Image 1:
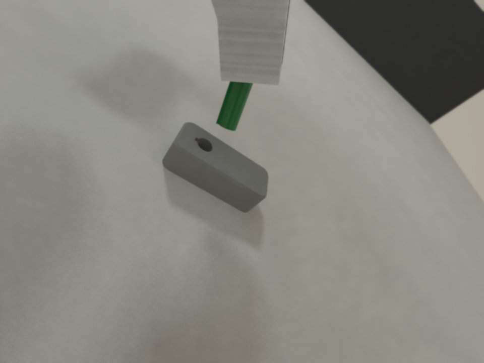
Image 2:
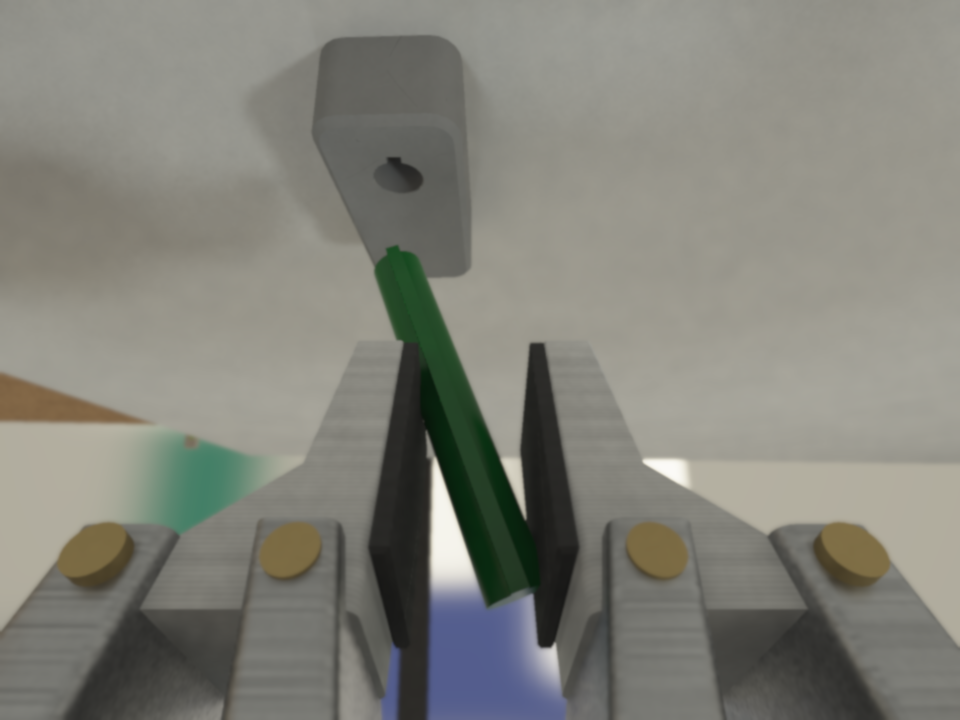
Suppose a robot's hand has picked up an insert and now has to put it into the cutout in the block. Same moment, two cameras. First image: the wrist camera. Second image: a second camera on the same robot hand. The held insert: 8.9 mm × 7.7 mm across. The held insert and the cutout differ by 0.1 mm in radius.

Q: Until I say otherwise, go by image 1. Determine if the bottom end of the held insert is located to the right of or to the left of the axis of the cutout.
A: right
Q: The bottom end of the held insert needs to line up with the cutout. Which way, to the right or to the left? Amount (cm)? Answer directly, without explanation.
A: 0.31 cm left
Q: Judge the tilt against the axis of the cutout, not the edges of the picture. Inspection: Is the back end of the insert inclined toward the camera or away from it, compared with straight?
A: The back end is inclined 19° away from the camera.
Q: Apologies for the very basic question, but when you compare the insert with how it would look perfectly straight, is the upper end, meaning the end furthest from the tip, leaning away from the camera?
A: Yes
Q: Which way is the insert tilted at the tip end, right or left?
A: Right
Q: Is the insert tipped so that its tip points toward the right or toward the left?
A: Its tip points toward the right.
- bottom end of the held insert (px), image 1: (227, 127)
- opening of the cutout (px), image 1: (205, 144)
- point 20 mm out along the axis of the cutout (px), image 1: (228, 113)
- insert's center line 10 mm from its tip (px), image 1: (235, 104)
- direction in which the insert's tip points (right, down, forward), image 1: [-0.35, 0.85, 0.40]
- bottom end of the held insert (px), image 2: (397, 268)
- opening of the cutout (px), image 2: (398, 179)
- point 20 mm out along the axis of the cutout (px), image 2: (392, 292)
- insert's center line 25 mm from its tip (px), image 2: (446, 399)
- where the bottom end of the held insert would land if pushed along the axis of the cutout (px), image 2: (401, 190)
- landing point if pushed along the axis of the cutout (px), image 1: (210, 148)
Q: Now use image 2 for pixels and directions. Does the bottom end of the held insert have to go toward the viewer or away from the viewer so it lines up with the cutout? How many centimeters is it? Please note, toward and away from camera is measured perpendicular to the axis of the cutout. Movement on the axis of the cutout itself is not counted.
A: 0.31 cm toward
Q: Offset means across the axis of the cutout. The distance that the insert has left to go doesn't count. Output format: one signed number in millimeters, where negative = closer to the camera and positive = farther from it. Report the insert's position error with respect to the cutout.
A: 3.1
